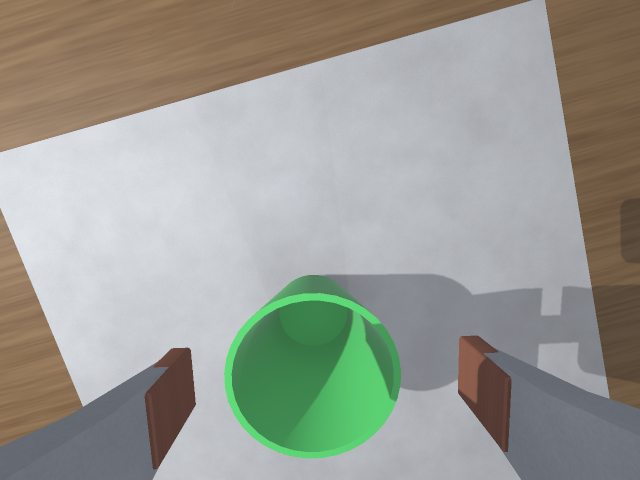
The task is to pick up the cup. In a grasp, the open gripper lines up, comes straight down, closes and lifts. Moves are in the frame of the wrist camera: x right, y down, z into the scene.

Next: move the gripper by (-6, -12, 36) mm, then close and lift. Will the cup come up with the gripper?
No.
